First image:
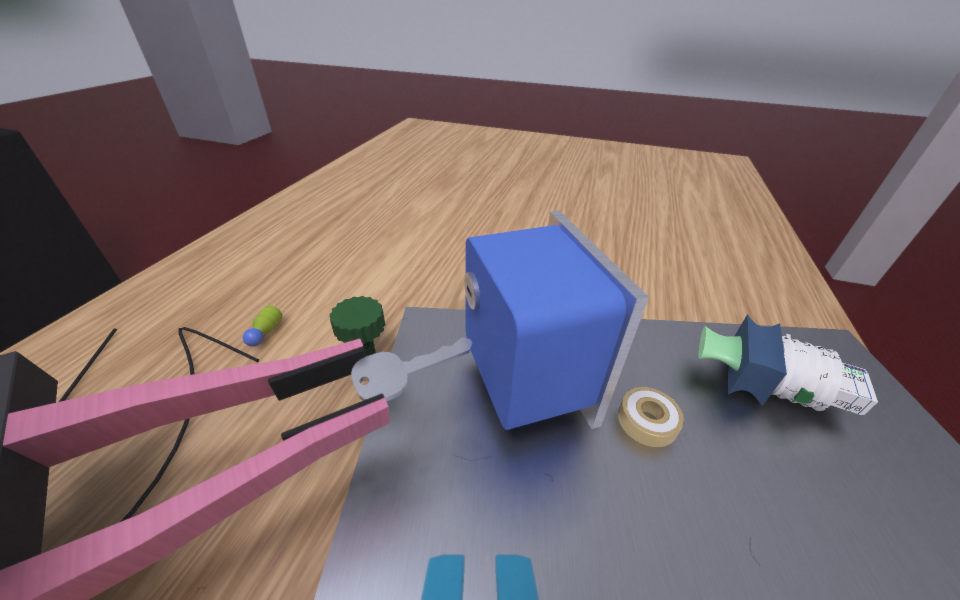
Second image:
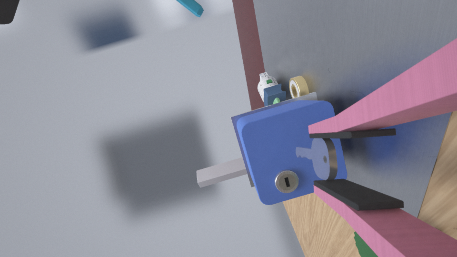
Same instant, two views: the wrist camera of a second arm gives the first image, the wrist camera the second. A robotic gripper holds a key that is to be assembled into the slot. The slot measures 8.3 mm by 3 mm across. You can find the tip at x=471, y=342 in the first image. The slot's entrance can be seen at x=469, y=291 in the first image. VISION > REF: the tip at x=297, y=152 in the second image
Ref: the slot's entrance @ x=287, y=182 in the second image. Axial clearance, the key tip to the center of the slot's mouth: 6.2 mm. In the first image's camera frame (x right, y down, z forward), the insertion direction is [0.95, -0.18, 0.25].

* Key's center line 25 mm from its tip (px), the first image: x=422, y=361
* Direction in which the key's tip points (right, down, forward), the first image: [0.87, -0.29, 0.40]
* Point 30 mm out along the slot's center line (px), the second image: x=301, y=200
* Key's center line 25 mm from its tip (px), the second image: x=309, y=154
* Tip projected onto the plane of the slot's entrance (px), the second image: x=294, y=149
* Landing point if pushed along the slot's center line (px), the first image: x=483, y=339
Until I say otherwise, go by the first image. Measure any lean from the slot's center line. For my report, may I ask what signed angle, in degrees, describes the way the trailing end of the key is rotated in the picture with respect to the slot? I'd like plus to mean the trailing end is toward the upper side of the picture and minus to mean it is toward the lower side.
-8°
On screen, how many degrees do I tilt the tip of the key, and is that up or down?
8°, down
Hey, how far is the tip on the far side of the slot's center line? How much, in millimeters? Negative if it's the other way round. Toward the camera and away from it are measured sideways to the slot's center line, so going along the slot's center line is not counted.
-9.6
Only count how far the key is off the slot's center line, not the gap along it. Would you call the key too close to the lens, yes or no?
Yes
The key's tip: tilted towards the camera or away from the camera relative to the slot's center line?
Away
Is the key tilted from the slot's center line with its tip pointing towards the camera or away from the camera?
Away
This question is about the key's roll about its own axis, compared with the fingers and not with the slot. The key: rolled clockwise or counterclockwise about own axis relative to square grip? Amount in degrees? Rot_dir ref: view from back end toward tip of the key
0°
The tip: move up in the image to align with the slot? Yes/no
Yes
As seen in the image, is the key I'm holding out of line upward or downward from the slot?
downward
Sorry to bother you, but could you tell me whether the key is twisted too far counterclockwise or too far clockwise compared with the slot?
Clockwise
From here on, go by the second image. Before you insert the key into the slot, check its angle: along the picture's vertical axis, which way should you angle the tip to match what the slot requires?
Up
